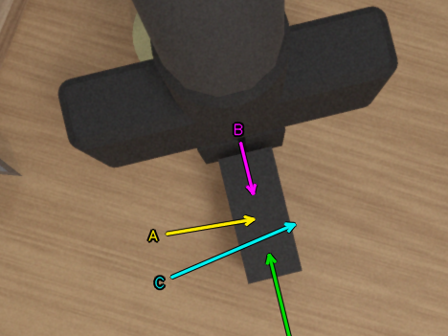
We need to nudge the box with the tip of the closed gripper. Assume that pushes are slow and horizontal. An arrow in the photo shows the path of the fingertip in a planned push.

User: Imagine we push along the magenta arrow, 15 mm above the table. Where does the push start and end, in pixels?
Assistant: From [240, 143] to [253, 193]

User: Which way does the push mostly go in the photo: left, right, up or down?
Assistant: down

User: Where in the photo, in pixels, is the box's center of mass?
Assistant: [260, 219]

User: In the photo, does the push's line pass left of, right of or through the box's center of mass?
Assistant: Through it

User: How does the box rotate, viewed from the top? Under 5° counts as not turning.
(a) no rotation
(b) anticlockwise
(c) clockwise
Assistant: a
